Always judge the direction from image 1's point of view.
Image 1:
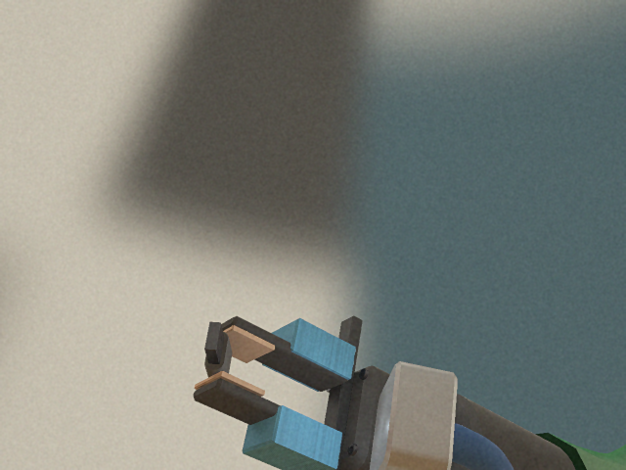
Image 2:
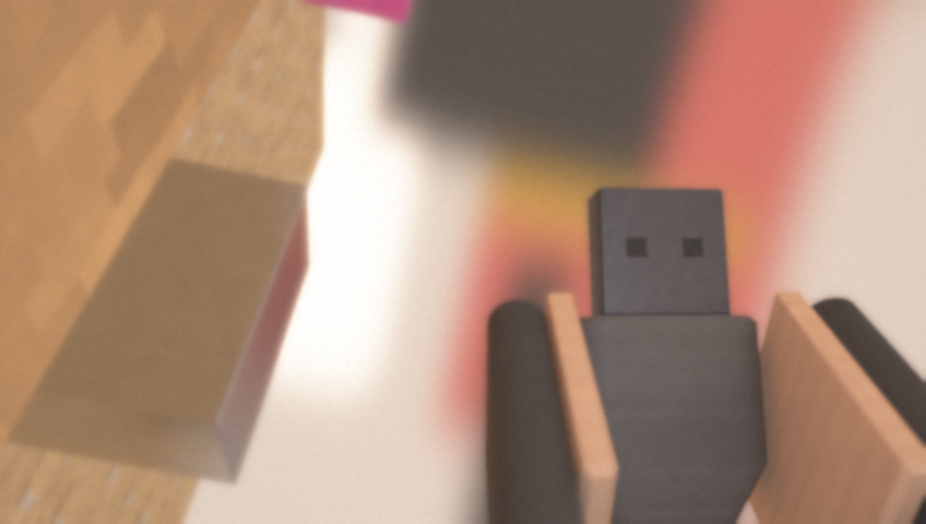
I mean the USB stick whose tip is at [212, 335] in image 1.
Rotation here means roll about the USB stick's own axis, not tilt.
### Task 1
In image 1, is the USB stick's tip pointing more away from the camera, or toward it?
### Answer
toward

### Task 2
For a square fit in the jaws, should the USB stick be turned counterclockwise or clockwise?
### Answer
clockwise

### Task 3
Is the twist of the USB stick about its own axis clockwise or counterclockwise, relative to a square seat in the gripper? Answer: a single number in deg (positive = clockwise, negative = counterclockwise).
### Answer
-4
